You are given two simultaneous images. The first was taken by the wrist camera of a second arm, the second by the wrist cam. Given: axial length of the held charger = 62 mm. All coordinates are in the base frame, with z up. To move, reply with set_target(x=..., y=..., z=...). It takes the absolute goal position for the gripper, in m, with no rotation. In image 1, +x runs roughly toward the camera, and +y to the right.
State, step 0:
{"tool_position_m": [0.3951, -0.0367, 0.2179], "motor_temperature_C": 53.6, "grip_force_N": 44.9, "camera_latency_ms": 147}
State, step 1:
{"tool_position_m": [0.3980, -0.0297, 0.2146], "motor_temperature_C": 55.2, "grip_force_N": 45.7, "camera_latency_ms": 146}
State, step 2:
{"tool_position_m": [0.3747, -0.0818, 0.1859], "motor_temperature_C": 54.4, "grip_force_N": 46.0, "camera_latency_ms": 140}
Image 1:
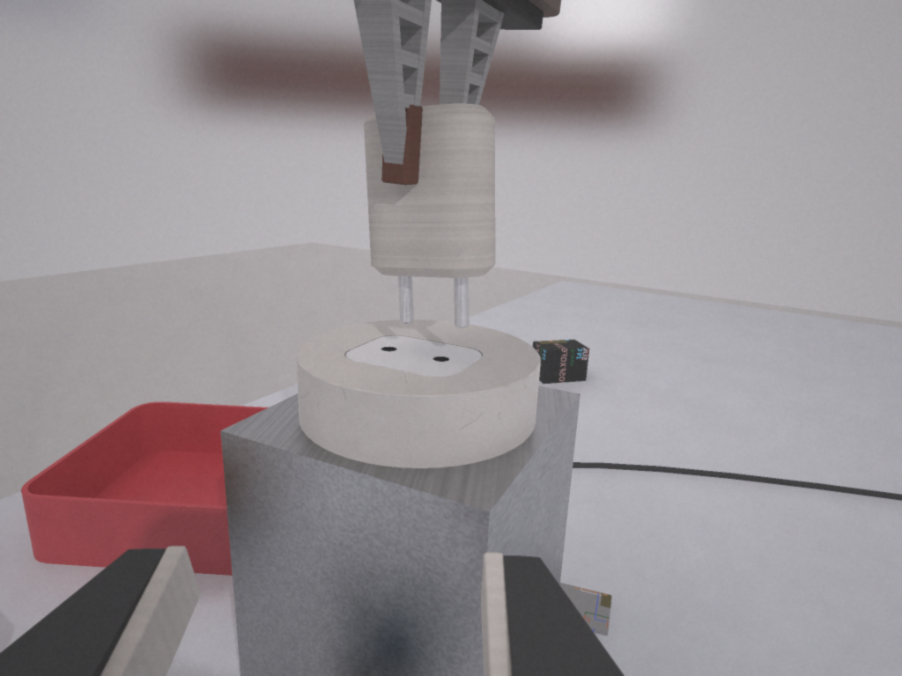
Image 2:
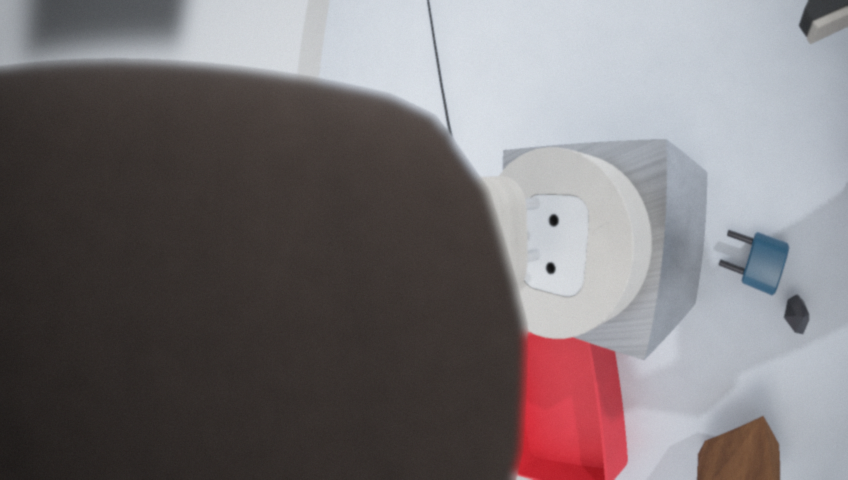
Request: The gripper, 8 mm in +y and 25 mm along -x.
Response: set_target(x=0.3497, y=-0.0738, z=0.1859)
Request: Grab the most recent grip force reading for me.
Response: 46.0 N
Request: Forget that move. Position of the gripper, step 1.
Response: [0.3980, -0.0297, 0.2146]
